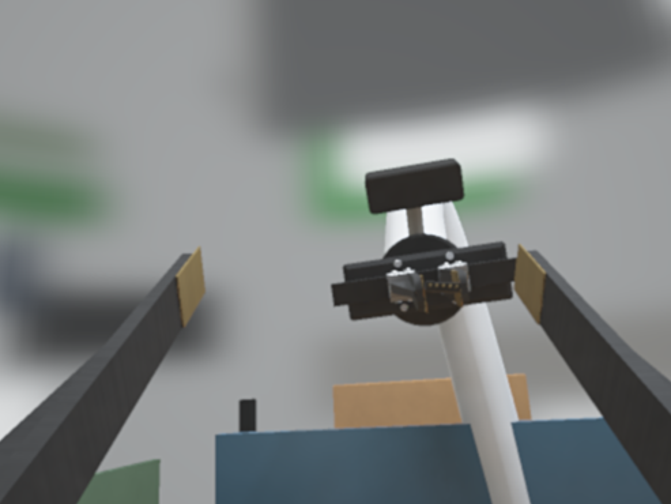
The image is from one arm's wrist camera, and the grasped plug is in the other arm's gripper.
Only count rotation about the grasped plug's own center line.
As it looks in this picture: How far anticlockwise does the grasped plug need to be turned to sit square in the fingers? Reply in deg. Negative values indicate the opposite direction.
11
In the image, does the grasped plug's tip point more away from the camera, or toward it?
toward
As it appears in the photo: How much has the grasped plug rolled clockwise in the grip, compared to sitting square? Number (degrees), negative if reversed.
11
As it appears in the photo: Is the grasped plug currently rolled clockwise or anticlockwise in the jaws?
clockwise
